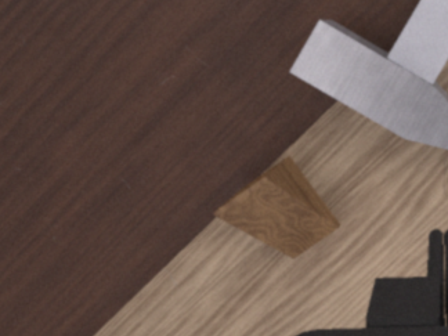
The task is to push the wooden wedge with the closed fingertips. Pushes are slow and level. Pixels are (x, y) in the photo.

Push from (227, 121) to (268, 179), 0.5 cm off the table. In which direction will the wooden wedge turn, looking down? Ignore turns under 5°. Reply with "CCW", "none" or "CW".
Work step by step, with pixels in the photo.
In the photo, it goes mostly down.
The center of mass is at (277, 205). Projected to the push's height, it's at (282, 199).
The push's line passes through the center of mass.
Pushing down, through the center of mass, slides it with almost no turn.
Answer: none
